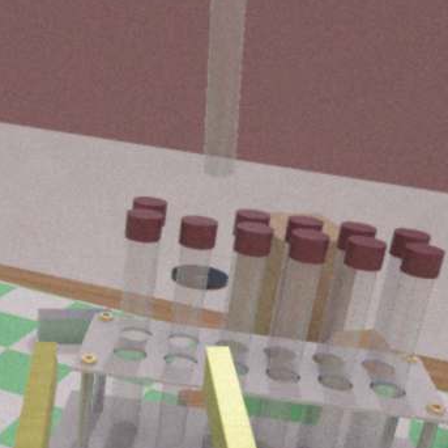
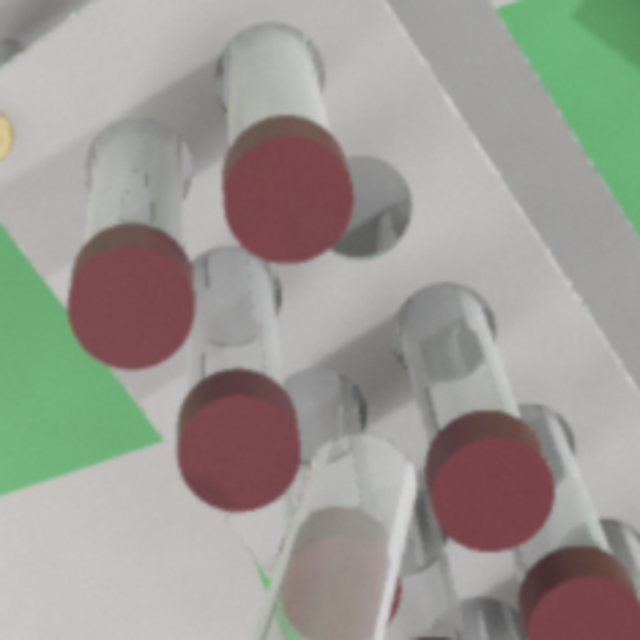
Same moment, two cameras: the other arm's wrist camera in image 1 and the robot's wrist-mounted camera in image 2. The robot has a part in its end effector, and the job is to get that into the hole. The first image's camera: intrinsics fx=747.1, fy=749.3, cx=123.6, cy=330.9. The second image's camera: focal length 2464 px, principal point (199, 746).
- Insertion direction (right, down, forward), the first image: [-0.09, 0.91, 0.40]
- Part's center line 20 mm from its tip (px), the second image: (339, 561)
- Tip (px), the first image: (218, 172)
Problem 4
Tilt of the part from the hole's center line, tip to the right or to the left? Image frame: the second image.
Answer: Right
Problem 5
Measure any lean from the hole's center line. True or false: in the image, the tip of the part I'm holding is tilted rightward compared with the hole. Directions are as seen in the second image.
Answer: True
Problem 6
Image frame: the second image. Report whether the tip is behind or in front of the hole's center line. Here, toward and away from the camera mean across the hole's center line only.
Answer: Behind
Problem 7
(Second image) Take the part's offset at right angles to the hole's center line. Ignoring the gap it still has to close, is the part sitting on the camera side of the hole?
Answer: No
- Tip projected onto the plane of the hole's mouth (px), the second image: (324, 273)
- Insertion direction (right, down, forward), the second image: [-0.01, -0.46, 0.89]
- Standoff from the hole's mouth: 70.8 mm
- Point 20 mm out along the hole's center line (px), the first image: (189, 294)
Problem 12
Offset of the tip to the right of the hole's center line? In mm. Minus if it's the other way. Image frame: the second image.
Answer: -5.8
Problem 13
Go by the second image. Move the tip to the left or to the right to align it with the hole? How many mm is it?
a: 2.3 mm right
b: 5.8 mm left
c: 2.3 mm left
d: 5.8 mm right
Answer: d
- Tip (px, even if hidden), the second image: (362, 480)
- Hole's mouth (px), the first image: (183, 340)
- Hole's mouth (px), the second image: (359, 208)
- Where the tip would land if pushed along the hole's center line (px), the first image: (193, 349)
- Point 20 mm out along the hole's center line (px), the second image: (370, 254)
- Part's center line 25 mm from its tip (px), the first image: (222, 102)
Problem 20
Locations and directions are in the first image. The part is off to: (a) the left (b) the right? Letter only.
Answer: b
